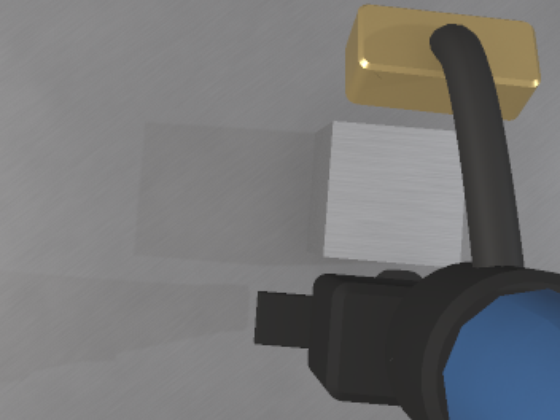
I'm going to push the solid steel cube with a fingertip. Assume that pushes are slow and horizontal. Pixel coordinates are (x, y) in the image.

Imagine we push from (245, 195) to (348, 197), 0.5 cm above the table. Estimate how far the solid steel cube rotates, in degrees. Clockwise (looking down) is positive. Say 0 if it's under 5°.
0

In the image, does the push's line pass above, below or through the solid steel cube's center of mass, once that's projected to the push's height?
Through it

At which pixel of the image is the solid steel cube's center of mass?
(382, 195)

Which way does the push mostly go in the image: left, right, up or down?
right
